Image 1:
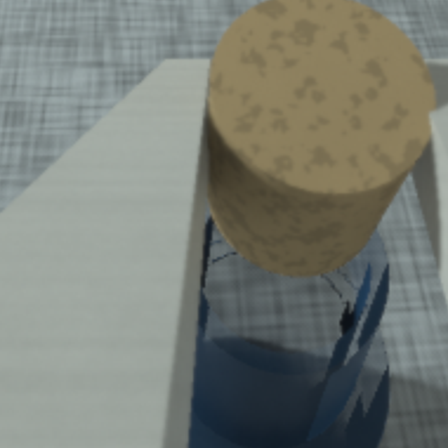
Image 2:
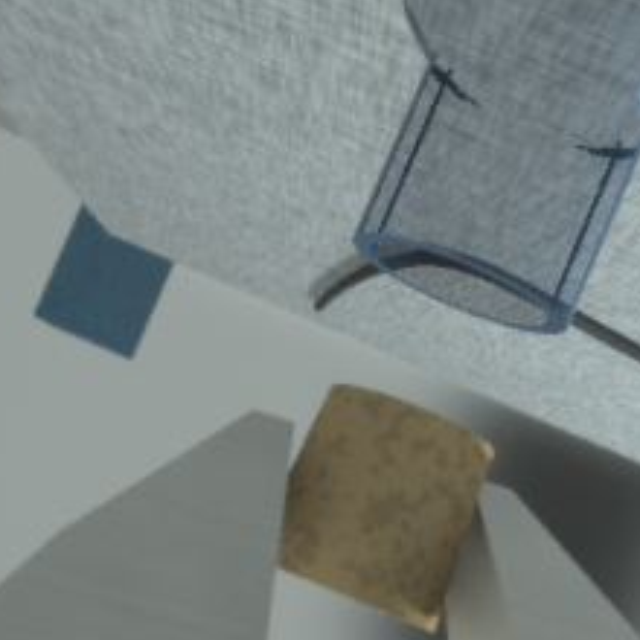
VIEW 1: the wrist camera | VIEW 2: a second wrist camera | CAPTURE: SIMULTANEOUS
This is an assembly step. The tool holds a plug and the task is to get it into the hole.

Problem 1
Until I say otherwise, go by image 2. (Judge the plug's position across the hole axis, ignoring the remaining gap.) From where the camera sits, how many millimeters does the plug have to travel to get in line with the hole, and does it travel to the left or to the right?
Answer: 1 mm, to the left
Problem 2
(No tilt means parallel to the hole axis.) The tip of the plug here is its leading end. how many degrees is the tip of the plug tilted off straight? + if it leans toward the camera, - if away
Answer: -5.3°
